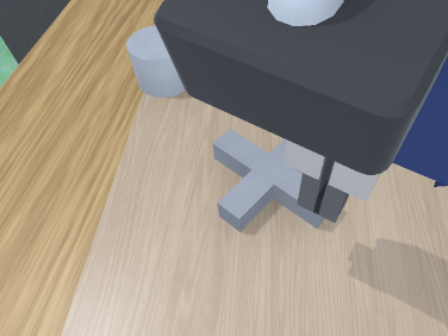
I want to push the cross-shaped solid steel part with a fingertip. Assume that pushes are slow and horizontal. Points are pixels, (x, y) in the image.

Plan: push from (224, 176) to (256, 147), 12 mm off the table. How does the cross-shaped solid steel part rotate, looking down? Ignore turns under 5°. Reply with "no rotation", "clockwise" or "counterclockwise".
clockwise
